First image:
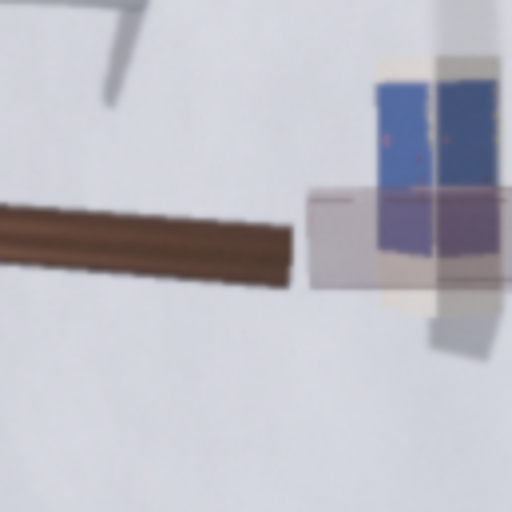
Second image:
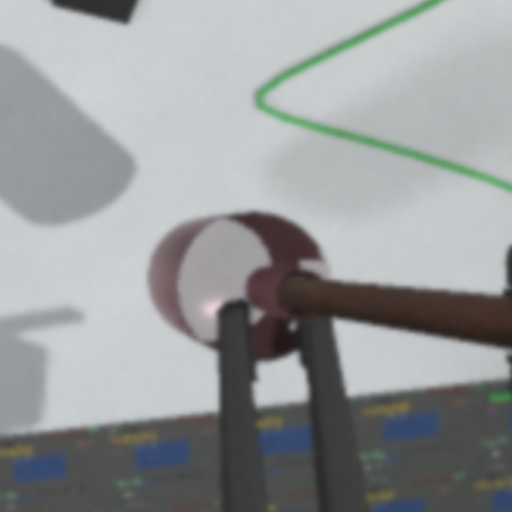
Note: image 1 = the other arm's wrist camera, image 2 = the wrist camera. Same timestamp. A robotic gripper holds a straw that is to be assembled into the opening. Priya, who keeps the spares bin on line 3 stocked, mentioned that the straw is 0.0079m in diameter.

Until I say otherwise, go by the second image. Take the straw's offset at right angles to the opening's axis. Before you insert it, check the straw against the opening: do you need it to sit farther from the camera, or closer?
Farther
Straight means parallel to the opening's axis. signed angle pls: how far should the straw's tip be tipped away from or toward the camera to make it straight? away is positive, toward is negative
+5°
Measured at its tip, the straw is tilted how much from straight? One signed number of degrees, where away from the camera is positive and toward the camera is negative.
-5°
